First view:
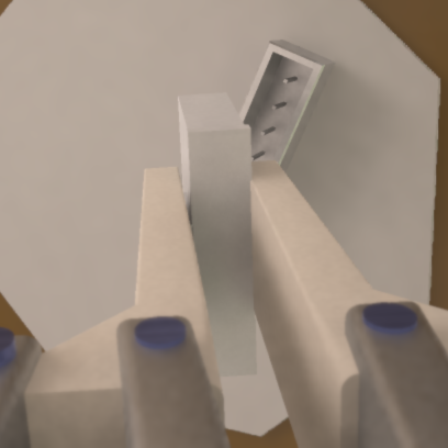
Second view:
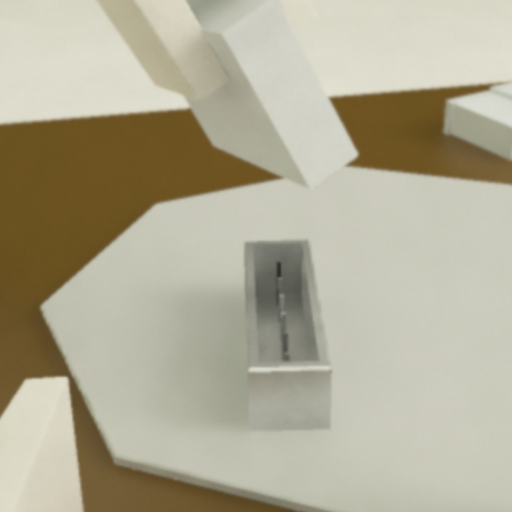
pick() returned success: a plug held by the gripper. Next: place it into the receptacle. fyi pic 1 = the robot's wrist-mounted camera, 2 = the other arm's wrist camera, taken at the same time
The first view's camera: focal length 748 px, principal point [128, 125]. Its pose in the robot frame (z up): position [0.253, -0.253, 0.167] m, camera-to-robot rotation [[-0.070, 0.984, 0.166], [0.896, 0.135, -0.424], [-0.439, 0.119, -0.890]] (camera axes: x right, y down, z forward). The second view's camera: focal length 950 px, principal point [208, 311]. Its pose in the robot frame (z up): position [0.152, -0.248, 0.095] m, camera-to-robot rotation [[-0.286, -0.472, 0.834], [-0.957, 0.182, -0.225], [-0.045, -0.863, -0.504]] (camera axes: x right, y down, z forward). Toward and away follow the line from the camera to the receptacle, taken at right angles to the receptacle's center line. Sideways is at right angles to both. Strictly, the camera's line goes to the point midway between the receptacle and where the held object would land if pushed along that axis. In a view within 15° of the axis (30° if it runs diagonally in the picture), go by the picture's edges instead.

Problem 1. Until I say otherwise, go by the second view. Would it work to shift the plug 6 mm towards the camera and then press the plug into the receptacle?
No. Swing the plug's back end 27 degrees right and 3 degrees away from the camera, pivoting on its leading end. Turn it 24 degrees clockwise, as seen from its back end. Then make that move, and slide it straight in.
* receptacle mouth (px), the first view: [255, 147]
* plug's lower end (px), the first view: [206, 196]
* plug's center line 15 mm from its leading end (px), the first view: [215, 230]
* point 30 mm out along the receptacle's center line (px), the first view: [204, 172]
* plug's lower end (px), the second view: [278, 151]
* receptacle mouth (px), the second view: [282, 296]
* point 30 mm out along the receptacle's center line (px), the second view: [281, 121]
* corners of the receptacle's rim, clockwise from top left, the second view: [252, 244], [301, 242], [319, 361], [258, 362]
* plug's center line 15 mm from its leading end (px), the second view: [232, 71]
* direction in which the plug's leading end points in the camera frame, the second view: [0.50, 0.74, 0.46]
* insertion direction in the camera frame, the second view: [0.05, 0.86, 0.50]
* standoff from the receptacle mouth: 23 mm
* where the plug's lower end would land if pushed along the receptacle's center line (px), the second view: [279, 278]
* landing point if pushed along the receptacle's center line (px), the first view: [244, 174]
